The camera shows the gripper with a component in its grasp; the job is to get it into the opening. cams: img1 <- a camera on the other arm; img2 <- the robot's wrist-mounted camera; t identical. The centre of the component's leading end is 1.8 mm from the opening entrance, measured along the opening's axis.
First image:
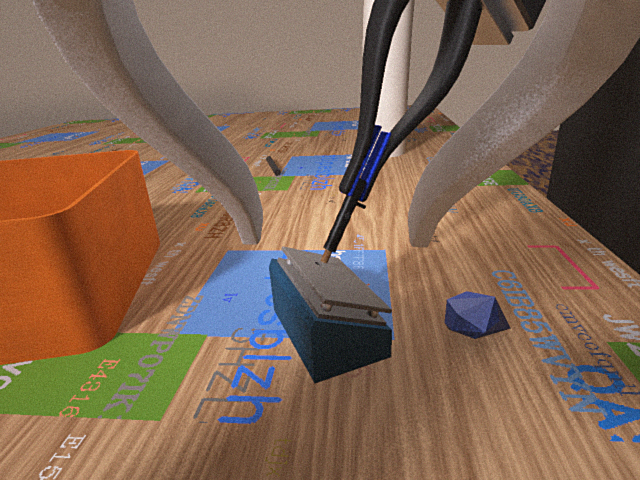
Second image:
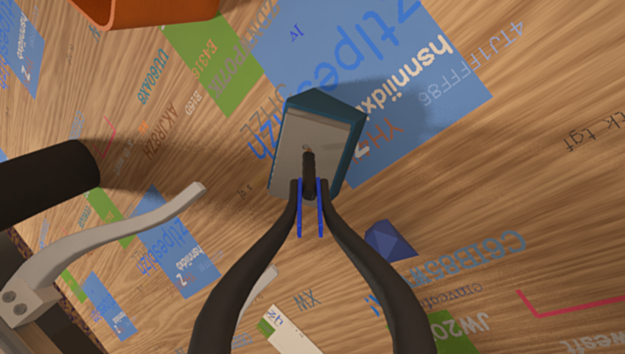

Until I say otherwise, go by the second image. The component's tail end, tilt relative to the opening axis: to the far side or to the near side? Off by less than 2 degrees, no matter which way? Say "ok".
near side
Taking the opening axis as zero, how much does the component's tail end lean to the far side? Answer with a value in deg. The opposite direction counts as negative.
-6.6
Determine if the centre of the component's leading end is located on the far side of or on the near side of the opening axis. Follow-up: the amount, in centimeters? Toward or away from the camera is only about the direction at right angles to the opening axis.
0.08 cm to the far side
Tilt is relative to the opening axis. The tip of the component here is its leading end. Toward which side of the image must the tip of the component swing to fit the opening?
Right
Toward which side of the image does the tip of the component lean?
Left
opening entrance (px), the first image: (318, 263)
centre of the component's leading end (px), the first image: (323, 262)
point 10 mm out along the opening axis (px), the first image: (325, 246)
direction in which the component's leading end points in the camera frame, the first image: [-0.40, 0.91, 0.08]
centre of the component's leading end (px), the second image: (308, 150)
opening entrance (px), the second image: (305, 147)
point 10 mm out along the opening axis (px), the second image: (303, 156)
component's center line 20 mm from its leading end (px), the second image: (308, 167)
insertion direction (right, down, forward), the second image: [0.13, -0.56, 0.82]
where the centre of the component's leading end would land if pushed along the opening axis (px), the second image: (309, 149)
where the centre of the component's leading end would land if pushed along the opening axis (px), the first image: (322, 265)
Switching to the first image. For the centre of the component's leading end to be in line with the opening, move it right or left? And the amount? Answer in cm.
0.22 cm left
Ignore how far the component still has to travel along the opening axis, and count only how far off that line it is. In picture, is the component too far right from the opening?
Yes
